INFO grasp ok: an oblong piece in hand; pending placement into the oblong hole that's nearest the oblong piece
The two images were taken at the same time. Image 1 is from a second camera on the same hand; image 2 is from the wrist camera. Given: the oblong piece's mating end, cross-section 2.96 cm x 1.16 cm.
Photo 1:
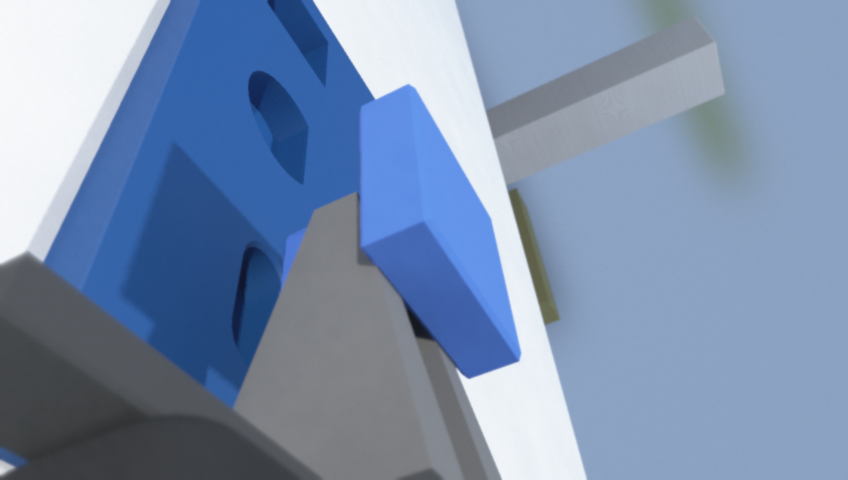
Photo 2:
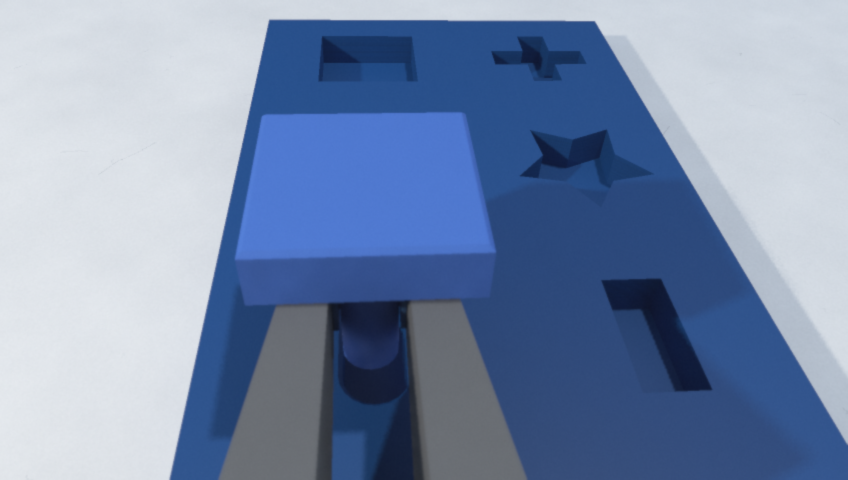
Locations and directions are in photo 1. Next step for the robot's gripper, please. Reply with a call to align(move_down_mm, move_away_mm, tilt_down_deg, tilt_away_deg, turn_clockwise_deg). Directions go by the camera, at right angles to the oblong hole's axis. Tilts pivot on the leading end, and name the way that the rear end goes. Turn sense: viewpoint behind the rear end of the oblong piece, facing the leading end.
align(0.4, 1.1, 0, 0, 0)

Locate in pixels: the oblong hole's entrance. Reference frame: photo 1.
(262, 305)

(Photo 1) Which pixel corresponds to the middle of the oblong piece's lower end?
(294, 290)

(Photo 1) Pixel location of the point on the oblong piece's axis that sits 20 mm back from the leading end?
(377, 256)

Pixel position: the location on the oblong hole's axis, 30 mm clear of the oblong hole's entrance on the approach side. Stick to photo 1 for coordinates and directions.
(385, 255)

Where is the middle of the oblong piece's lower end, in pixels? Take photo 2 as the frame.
(370, 317)

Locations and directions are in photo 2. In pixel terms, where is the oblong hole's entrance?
(375, 340)

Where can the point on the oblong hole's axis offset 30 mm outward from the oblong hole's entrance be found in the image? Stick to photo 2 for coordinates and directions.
(373, 245)

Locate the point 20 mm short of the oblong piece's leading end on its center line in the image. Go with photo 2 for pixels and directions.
(368, 252)

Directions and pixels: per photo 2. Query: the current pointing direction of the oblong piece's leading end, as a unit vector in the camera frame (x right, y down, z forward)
[-0.03, 0.73, 0.68]

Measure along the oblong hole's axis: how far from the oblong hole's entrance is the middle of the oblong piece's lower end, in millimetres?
9 mm

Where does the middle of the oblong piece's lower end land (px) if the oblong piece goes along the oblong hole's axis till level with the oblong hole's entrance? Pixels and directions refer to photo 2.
(371, 342)

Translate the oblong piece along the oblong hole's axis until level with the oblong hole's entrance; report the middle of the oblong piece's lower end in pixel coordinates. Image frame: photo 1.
(259, 305)
